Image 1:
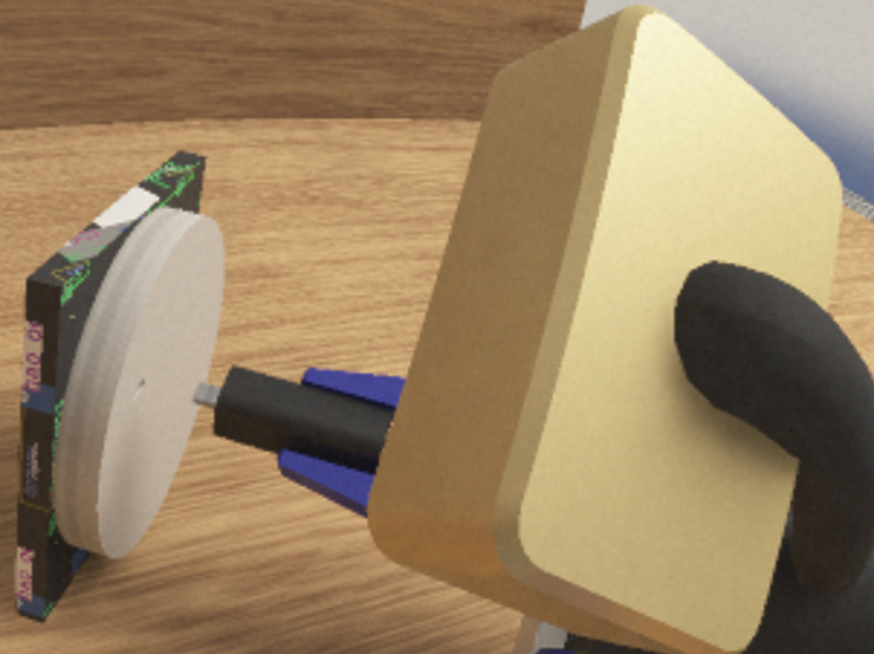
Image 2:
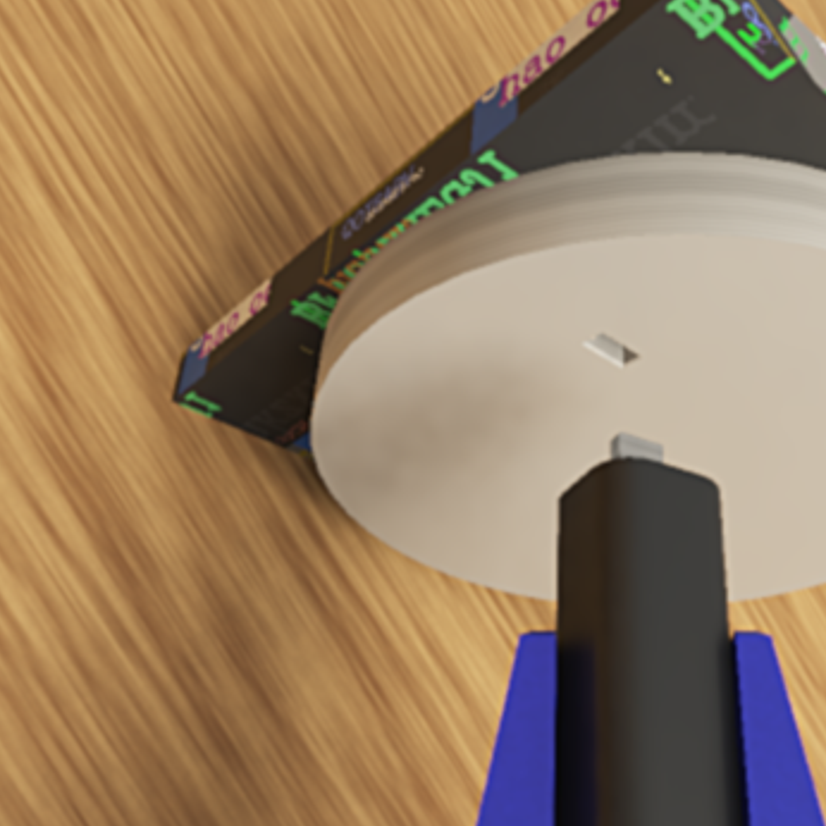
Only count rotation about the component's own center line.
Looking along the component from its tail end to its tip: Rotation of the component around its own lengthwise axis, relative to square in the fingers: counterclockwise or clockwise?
Clockwise
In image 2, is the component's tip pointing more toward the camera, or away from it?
Away
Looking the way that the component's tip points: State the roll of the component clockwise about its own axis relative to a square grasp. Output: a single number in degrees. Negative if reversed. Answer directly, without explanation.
29.1
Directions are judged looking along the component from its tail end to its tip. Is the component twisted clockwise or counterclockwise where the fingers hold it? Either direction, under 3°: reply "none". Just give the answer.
Clockwise
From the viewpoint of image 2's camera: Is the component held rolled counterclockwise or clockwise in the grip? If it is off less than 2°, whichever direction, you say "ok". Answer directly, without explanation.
Clockwise
